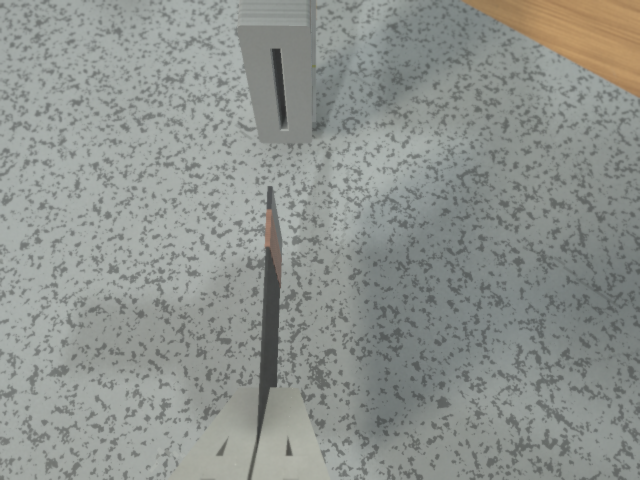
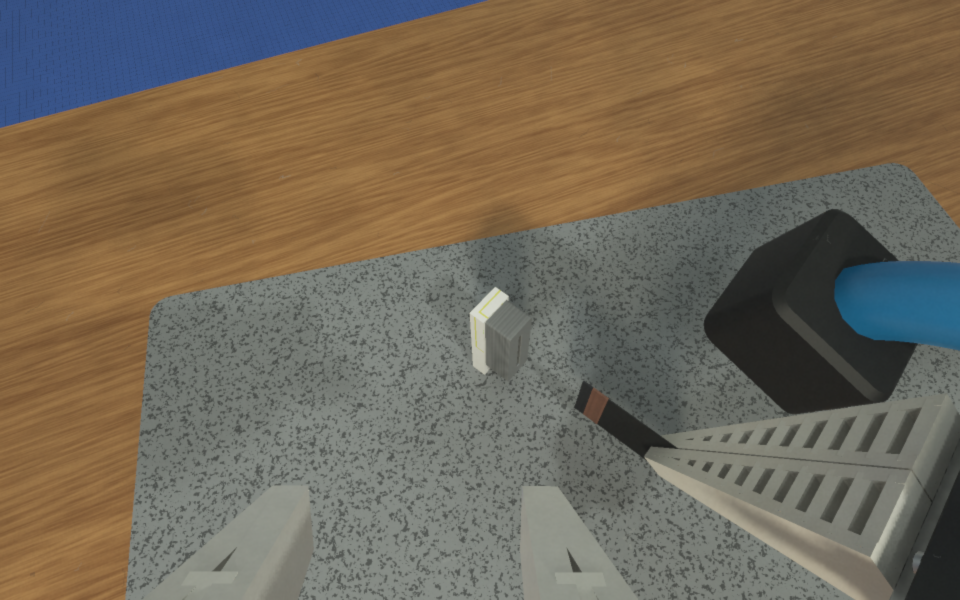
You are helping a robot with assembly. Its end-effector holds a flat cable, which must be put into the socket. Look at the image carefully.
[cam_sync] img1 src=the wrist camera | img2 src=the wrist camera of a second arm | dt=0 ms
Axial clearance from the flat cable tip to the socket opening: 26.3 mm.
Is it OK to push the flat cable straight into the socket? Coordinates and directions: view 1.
Yes. It's lined up and straight, so push it straight in.
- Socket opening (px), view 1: (280, 94)
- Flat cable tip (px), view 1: (276, 216)
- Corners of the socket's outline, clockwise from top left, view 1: (271, 49), (280, 49), (287, 130), (281, 130)
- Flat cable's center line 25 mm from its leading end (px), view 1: (270, 361)
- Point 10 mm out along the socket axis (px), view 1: (279, 138)
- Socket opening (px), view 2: (519, 351)
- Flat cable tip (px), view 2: (578, 394)
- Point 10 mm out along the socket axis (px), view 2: (541, 367)
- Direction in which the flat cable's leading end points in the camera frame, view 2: [-0.77, -0.54, 0.34]
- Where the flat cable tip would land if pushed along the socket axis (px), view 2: (519, 351)
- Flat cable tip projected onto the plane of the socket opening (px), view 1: (280, 94)
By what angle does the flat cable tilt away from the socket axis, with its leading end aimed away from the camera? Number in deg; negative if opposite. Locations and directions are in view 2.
0
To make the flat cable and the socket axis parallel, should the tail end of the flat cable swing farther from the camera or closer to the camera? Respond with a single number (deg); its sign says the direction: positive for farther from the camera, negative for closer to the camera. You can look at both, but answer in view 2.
0
